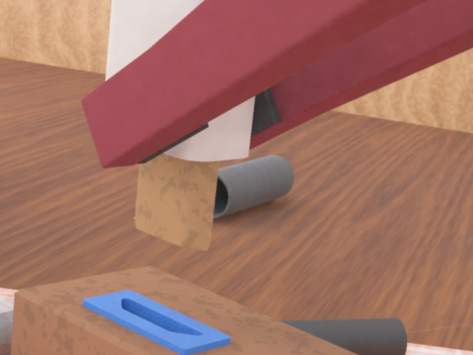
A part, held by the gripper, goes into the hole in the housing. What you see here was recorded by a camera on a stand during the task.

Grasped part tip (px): (164,236)
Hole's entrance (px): (155,317)
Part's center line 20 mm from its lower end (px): (173,144)
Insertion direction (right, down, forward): [-0.12, 0.96, 0.26]
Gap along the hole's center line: 18 mm
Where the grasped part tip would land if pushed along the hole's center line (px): (157,318)
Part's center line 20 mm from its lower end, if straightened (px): (173,144)

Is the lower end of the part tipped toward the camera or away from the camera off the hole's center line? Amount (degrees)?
0°

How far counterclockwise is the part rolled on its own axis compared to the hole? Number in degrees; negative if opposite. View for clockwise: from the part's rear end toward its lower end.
0

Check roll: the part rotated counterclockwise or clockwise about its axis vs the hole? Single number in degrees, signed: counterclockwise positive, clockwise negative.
0

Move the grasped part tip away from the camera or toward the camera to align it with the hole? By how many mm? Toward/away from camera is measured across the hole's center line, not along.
1 mm away
